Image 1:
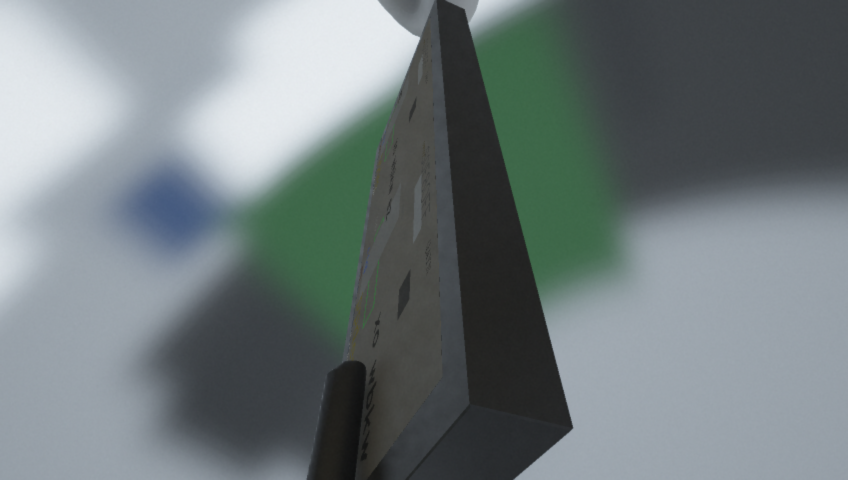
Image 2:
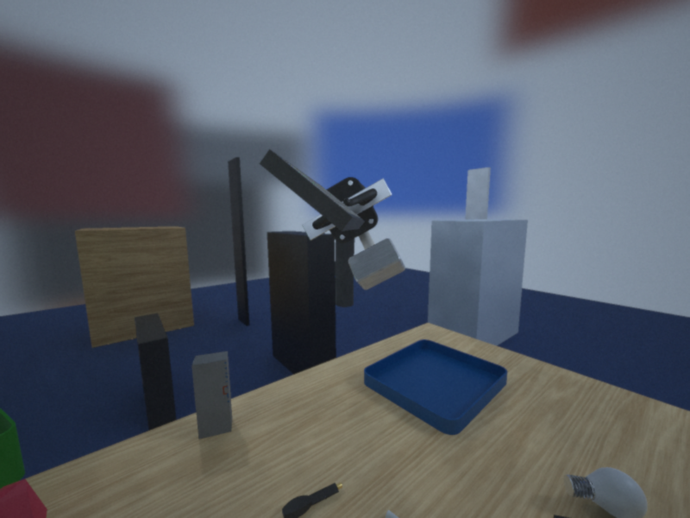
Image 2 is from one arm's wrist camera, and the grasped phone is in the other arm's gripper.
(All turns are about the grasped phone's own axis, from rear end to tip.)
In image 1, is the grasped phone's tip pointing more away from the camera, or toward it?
away

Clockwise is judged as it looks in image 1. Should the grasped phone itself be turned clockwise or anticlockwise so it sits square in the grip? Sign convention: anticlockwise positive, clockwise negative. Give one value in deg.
22

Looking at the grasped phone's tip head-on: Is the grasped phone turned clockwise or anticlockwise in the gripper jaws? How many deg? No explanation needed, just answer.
22° anticlockwise
